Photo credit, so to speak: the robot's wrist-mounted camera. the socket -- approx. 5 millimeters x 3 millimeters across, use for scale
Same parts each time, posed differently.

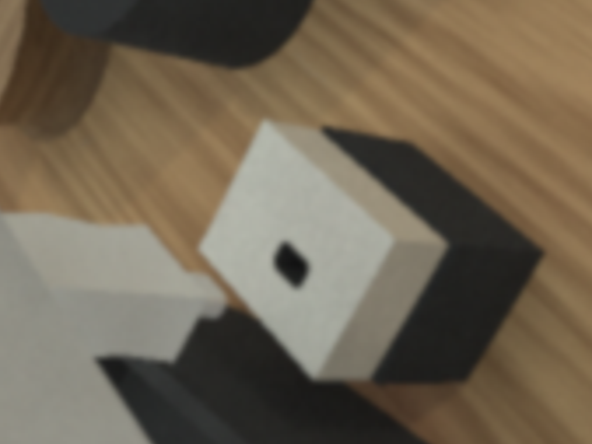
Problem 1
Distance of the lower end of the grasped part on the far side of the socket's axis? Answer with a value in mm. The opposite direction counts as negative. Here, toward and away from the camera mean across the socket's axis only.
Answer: -0.8
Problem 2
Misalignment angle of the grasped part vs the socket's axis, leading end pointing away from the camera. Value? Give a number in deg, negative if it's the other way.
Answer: 0

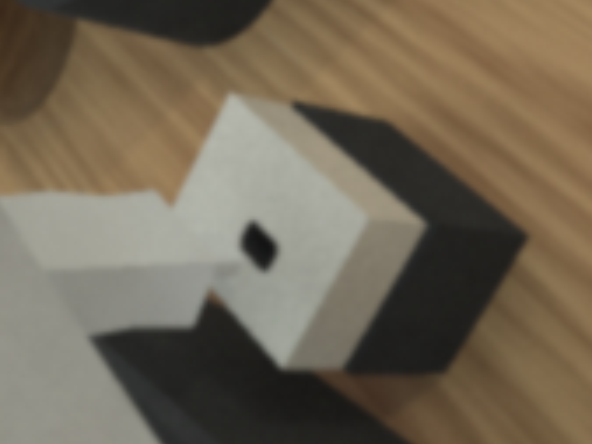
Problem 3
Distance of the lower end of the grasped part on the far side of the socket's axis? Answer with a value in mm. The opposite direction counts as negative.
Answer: 0.5
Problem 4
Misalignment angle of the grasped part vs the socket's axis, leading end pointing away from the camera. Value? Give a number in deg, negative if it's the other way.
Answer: -4

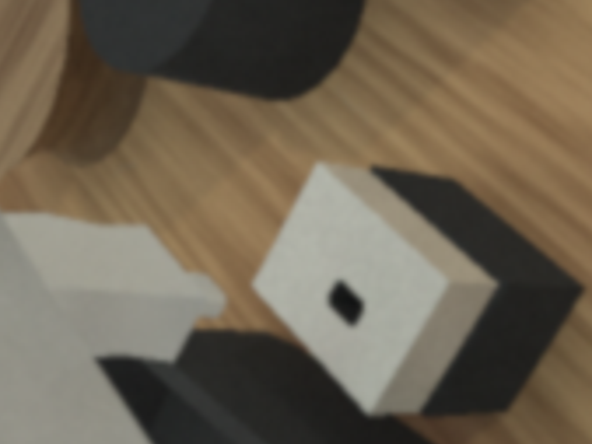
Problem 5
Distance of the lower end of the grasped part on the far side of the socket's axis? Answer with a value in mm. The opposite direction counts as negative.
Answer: 0.0
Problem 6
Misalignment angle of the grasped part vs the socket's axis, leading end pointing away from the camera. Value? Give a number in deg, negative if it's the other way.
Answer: 0

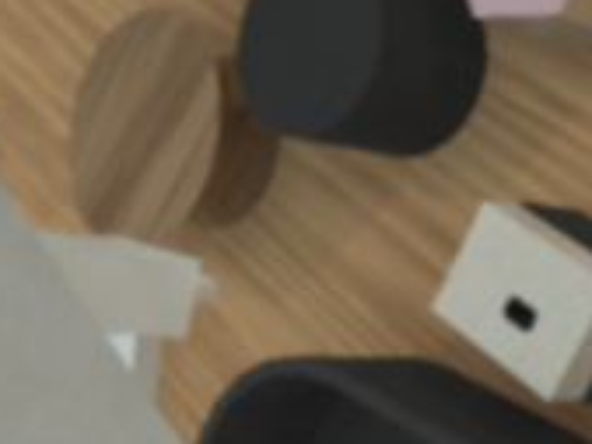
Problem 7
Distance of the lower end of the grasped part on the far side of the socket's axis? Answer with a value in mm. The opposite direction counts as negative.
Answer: -0.7
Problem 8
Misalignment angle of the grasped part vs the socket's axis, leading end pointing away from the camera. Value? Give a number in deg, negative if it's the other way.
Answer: 3

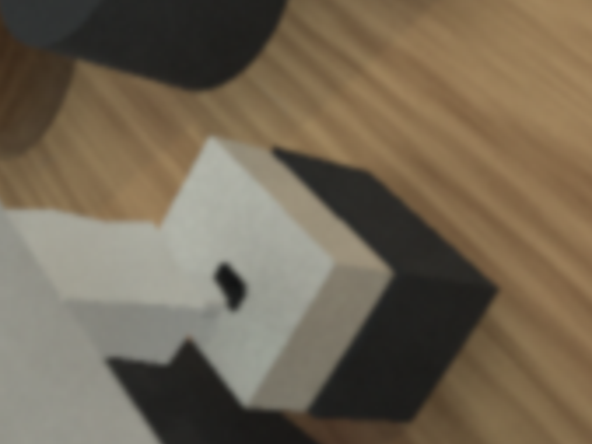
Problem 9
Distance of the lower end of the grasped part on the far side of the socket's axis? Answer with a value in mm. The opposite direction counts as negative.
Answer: -0.8
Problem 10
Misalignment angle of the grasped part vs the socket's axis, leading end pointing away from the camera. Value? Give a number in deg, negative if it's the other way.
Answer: 0

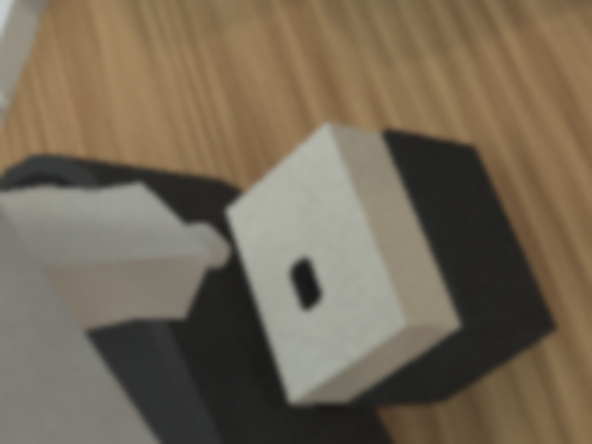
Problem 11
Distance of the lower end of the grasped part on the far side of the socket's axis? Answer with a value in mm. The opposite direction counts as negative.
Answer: 2.1
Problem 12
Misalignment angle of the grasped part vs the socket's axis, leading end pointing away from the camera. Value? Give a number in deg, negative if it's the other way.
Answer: 1
